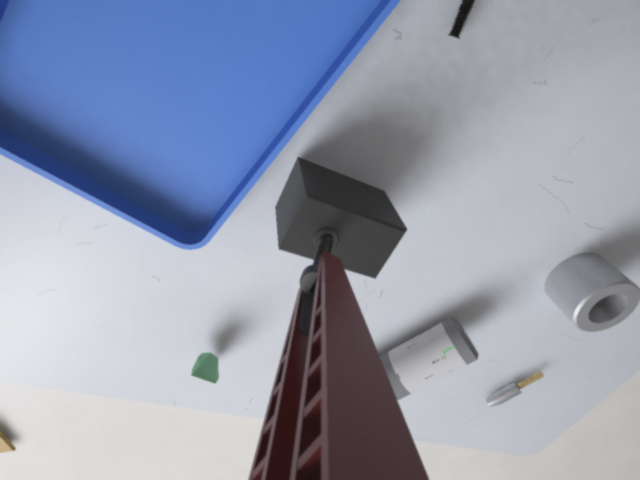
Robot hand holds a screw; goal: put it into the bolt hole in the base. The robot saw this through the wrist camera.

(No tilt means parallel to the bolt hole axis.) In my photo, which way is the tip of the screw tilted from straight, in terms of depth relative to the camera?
Away from the camera
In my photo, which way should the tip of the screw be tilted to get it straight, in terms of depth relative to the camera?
Toward the camera
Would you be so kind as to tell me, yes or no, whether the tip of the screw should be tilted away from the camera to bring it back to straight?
No
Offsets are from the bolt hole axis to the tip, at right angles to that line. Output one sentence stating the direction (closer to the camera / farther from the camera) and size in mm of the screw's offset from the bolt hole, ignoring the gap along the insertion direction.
The screw is 1 mm closer to the camera.
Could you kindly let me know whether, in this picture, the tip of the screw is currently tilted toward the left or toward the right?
The tip is tilted toward the right.
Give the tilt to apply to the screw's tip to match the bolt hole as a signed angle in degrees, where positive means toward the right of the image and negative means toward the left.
-13°
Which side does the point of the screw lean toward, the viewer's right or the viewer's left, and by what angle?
The viewer's right, 13°
